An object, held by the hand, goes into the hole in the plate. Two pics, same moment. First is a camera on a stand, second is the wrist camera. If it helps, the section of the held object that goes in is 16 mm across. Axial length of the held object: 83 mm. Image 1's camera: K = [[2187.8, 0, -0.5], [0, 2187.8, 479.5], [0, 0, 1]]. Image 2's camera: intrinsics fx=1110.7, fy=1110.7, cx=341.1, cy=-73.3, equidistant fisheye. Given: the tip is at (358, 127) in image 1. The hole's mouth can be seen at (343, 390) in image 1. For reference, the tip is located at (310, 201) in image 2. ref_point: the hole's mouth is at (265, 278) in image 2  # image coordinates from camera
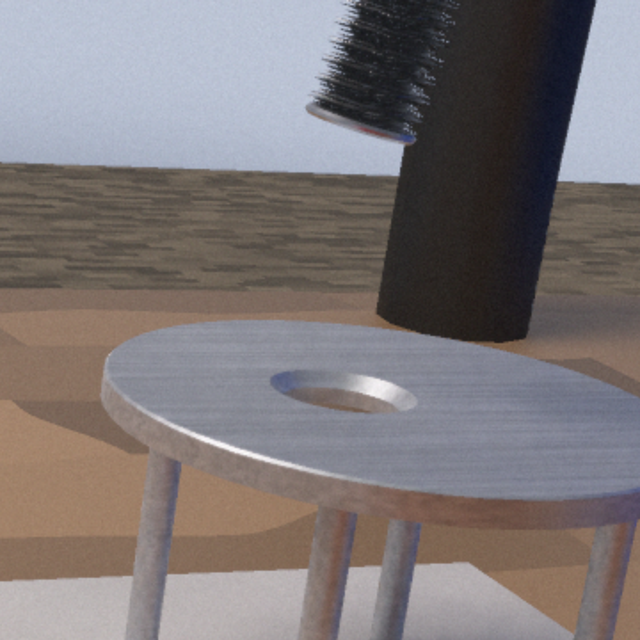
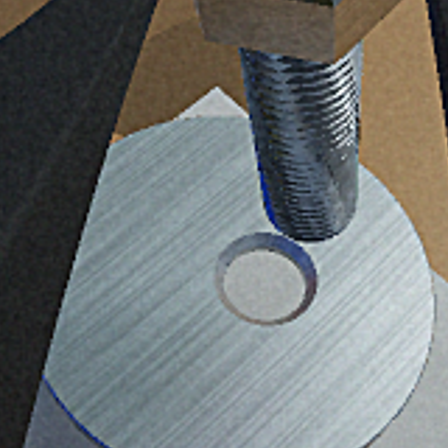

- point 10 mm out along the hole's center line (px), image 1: (354, 320)
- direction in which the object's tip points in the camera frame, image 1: [-0.28, 0.92, 0.28]
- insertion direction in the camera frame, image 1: [-0.10, 0.94, 0.32]
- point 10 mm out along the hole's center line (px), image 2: (270, 256)
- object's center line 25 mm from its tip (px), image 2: (306, 136)
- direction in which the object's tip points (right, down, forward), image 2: [0.00, 0.60, 0.80]
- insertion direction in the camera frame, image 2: [-0.15, 0.68, 0.72]
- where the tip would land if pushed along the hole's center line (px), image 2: (287, 288)
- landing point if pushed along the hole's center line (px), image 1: (319, 381)
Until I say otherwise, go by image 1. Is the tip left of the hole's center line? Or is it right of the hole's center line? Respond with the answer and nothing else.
left
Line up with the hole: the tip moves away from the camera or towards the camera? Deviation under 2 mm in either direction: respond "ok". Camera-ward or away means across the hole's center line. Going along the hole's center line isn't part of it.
towards
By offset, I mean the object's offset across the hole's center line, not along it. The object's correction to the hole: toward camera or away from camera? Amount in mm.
Toward camera, 3 mm.
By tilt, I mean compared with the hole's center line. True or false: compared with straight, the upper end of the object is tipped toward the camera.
False
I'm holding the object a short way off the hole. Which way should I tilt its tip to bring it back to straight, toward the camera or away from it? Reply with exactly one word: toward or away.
away
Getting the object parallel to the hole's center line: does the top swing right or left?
left
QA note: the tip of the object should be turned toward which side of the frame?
Right
